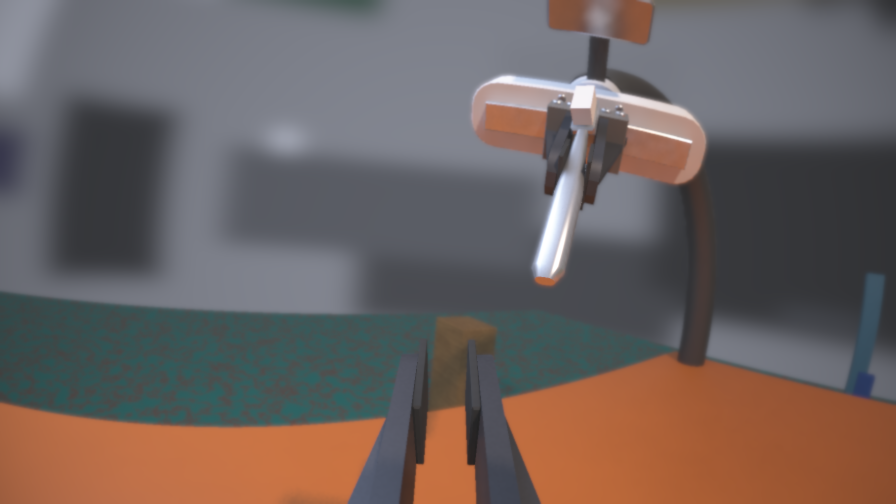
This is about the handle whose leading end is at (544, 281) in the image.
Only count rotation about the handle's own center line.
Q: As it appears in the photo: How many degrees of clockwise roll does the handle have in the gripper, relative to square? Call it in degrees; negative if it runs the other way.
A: -13
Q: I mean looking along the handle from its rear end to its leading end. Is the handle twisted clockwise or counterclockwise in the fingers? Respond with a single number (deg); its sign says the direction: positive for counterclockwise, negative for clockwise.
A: -13
